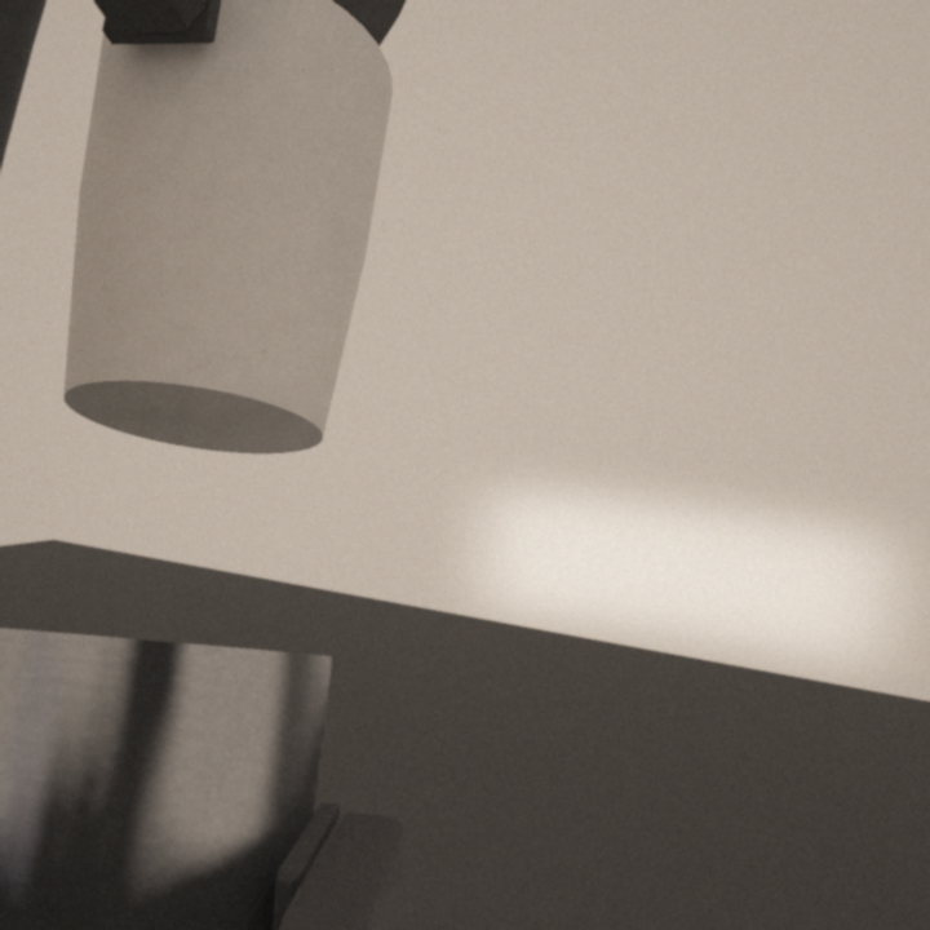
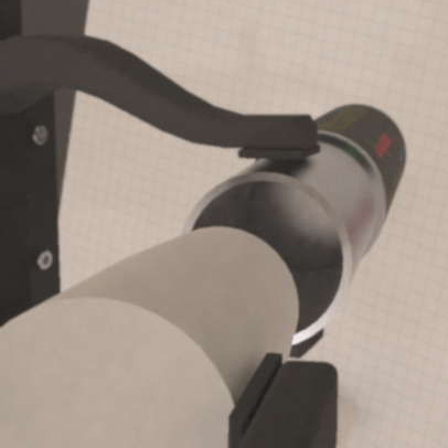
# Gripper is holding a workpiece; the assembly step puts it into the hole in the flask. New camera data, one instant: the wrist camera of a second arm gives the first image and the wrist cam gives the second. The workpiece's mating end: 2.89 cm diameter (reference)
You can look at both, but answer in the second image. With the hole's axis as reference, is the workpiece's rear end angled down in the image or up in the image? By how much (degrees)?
0.0°
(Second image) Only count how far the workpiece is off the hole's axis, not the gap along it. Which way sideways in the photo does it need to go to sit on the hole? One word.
right
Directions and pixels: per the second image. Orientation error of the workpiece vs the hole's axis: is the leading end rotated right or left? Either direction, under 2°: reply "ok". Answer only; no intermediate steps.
ok
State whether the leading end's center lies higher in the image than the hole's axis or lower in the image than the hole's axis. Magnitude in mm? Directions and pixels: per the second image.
lower, 1 mm
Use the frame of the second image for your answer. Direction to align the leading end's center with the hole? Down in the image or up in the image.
up
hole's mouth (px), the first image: (161, 642)
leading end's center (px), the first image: (198, 422)
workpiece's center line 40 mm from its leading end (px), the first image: (253, 73)
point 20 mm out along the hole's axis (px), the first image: (193, 440)
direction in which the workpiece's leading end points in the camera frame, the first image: [-0.08, 0.97, -0.23]
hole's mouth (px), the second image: (264, 260)
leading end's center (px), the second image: (219, 306)
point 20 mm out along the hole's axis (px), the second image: (231, 298)
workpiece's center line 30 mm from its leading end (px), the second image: (136, 400)
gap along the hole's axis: 22 mm
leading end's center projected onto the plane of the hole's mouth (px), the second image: (256, 264)
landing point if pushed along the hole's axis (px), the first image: (163, 642)
